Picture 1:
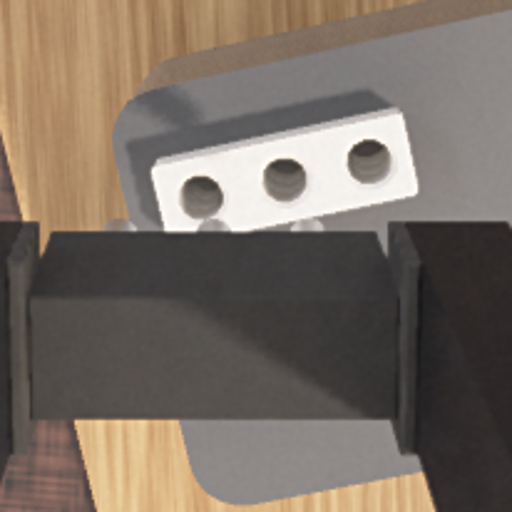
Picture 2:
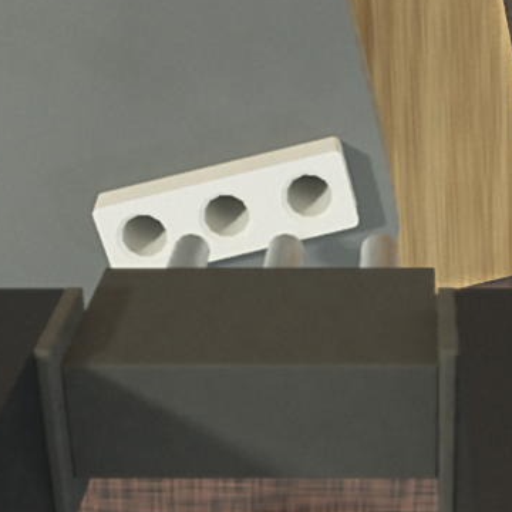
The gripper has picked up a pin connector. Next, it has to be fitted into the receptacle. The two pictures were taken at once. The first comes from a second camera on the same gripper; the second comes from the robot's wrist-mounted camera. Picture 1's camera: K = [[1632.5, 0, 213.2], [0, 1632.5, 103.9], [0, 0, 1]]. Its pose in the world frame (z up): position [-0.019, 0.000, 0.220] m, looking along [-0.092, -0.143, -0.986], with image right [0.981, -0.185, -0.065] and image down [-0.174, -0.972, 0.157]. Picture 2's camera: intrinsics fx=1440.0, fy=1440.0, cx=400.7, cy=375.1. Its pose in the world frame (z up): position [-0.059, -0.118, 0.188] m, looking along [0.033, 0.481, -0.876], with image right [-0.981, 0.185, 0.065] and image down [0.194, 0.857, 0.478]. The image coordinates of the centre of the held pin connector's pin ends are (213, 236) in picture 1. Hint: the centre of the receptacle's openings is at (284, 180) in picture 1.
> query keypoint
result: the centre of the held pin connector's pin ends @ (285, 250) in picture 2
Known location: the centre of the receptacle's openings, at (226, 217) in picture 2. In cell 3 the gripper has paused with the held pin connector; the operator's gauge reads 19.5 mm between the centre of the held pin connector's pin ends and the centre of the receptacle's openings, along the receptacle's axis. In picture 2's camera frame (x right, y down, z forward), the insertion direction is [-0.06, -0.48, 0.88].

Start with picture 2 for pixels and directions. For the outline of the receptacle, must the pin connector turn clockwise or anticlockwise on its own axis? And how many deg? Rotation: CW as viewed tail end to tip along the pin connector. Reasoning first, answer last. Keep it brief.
Across its tip, its midline runs from (175, 250) to (396, 250)
Matched to the receptacle, that would run from (179, 273) to (393, 226)
So it's rolled about 13° clockwise
Answer: anticlockwise, 13 degrees
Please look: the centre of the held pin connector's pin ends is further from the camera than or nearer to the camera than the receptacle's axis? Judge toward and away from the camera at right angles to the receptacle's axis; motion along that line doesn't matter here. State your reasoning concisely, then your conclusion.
Tip at (285, 250), receptacle at (226, 217)
Gap along the axis ≈ 19.5 mm
Pushed straight in, it lands at (286, 194)
Its miss has a component of 27.8 px nearer to the camera
Scale that way ≈ 6.67 px/mm
Offset = 27.8 / 6.67 = 4.2 mm
Answer: nearer
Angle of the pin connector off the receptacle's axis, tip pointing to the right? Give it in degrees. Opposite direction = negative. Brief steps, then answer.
Tip at (285, 250)
30 mm back along its center line: (266, 353)
If it were straight, that would be at (284, 360)
The difference has a component of 18.6 px to the left
At about 9.18 px/mm, that's 18.6 / 9.18 = 2.0 mm
Its tail end leans asin(2.0 / 30) = 4° that way, so its tip points to the right
Answer: +4
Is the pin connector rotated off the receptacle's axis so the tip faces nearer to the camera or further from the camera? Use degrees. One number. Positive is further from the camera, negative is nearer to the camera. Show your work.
Tip at (285, 250)
30 mm back along its center line: (266, 353)
If it were straight, that would be at (284, 360)
The difference has a component of 5.9 px nearer to the camera
At about 8.09 px/mm, that's 5.9 / 8.09 = 0.7 mm
Its tail end leans asin(0.7 / 30) = 1° that way, so its tip points further from the camera
Answer: +1
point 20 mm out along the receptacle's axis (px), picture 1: (280, 212)
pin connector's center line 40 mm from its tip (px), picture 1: (213, 339)
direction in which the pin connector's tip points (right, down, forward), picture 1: [0.00, -0.19, 0.98]
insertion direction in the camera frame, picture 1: [0.06, -0.16, 0.99]
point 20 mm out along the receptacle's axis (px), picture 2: (219, 277)
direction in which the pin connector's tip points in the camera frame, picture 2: [0.00, -0.45, 0.89]
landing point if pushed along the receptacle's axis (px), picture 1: (222, 203)
